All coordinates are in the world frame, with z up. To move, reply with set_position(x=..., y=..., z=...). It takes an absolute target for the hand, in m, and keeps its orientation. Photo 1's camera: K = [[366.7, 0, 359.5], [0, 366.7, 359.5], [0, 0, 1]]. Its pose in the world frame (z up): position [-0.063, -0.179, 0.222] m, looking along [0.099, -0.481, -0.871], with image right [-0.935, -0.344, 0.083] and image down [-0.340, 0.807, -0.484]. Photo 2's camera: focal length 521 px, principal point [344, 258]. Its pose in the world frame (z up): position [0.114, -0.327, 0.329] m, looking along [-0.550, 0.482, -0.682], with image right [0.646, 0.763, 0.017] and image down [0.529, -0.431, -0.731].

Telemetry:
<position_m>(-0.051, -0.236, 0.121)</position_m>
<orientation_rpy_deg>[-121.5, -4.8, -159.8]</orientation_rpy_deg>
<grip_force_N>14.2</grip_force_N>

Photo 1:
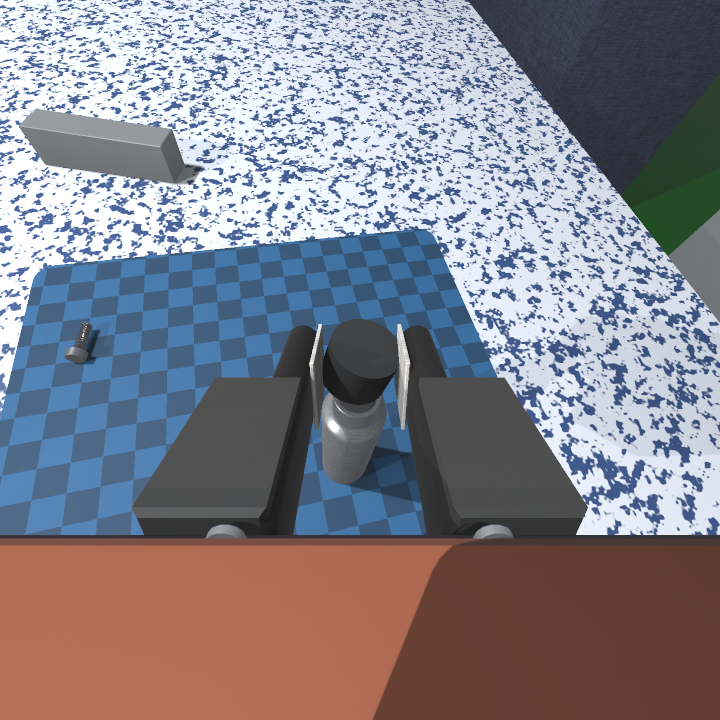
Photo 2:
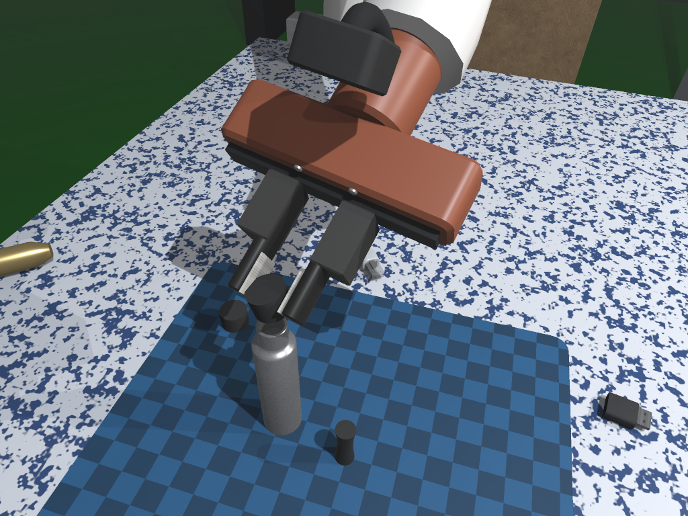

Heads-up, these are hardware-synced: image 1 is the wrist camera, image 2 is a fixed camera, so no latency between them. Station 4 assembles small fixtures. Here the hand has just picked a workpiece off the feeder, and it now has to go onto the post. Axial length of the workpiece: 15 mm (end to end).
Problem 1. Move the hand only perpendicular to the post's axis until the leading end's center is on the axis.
set_position(x=-0.053, y=-0.237, z=0.121)
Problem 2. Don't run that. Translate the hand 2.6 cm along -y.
set_position(x=-0.051, y=-0.262, z=0.121)
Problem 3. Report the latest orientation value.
[-121.5, -4.8, -159.8]
